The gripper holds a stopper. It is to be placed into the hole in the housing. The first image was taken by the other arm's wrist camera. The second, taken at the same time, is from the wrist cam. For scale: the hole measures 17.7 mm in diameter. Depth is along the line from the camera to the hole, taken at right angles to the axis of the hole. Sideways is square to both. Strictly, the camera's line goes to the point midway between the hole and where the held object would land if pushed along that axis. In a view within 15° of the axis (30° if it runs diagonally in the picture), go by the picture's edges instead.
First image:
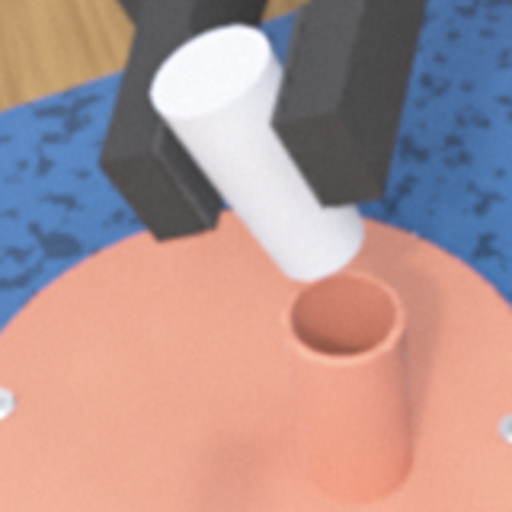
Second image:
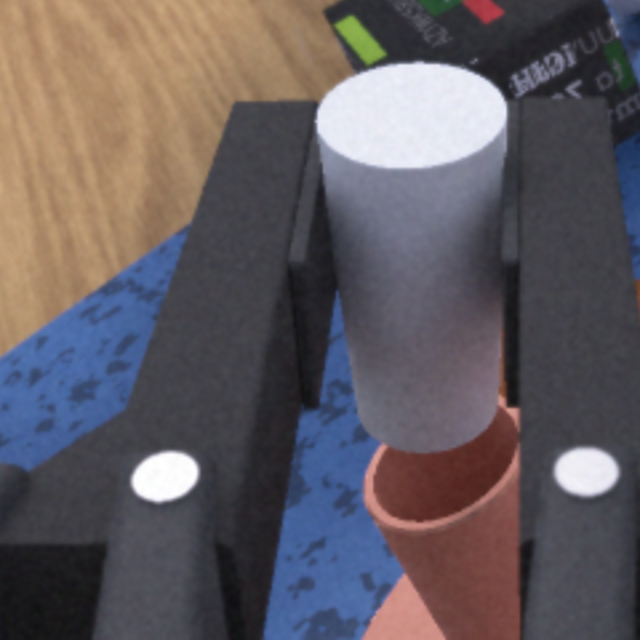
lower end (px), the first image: [320, 243]
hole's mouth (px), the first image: [343, 315]
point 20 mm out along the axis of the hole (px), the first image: [334, 232]
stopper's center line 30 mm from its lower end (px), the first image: [232, 106]
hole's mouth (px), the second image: [445, 458]
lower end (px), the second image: [427, 401]
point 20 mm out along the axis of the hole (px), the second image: [373, 331]
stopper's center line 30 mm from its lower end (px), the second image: [415, 171]
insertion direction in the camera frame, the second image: [0.36, 0.81, 0.46]
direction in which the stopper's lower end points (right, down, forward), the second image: [0.01, 0.87, 0.50]
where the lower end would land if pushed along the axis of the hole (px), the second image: [471, 479]
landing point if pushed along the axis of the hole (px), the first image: [326, 294]
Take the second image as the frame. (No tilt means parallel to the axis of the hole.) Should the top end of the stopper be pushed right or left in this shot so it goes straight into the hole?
Left.
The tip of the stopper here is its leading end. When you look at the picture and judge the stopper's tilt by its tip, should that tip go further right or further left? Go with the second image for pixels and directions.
The tip should go further right.
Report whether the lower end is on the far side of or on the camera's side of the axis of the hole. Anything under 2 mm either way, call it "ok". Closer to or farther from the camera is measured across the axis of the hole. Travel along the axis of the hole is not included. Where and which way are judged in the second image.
camera's side
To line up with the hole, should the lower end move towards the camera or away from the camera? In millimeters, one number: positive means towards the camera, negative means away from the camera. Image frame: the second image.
-5.3
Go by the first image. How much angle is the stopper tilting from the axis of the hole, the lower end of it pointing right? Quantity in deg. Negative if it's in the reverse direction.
20.0
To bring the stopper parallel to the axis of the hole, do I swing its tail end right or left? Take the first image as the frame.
right
